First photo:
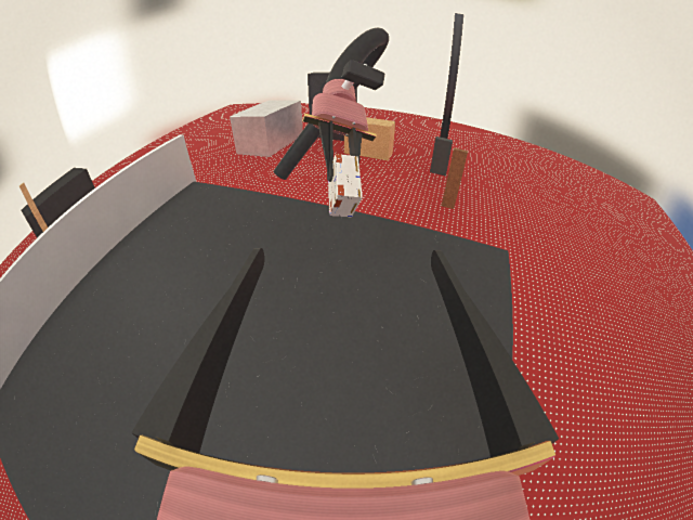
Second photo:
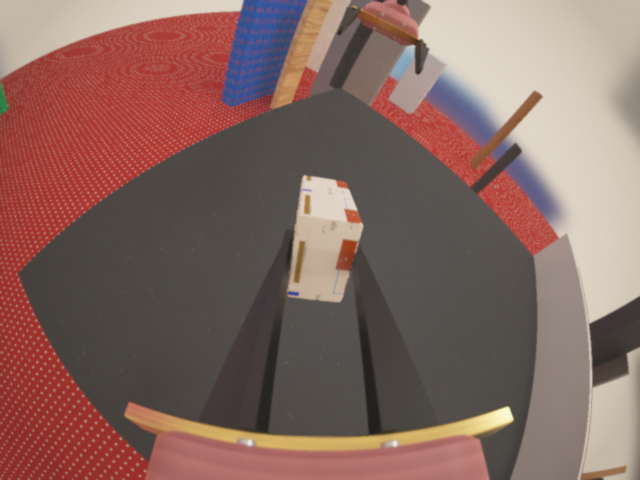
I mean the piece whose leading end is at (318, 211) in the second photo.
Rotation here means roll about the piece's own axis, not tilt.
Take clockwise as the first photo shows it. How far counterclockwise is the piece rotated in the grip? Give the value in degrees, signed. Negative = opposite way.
9
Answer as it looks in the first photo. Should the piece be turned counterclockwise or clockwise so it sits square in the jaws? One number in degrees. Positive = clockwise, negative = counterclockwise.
9
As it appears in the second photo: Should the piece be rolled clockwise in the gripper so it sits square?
no
